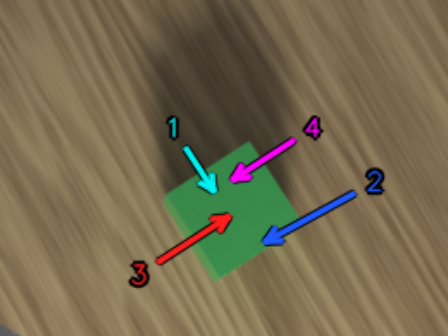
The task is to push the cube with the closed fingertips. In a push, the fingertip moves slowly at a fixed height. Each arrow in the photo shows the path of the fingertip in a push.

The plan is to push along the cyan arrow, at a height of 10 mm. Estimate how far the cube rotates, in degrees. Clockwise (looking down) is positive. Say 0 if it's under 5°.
0
